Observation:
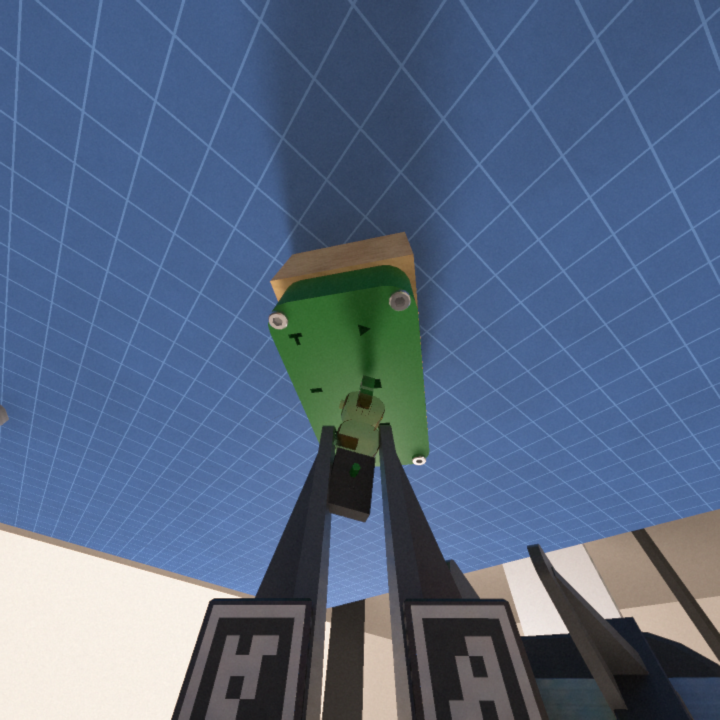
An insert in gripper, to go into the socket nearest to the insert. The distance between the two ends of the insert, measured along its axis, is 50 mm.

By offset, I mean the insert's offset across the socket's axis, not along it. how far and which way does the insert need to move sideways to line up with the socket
2.8 mm right
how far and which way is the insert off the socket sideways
2.8 mm left
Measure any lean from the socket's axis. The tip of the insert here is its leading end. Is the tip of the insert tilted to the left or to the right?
The tip is tilted to the right.
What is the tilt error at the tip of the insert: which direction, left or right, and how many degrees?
Right, 5.1°
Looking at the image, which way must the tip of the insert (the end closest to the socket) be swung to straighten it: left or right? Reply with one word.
left
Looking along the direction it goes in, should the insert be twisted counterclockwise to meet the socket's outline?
Yes.
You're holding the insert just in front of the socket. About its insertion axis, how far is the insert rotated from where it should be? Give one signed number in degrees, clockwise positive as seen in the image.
+25.0°
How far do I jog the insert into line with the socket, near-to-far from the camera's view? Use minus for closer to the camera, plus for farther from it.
+3.2 mm
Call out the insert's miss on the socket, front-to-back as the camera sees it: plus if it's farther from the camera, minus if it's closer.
-3.2 mm
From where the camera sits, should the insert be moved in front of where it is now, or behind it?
behind
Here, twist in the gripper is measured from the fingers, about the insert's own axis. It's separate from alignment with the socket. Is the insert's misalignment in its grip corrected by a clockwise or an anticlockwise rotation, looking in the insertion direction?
Anticlockwise
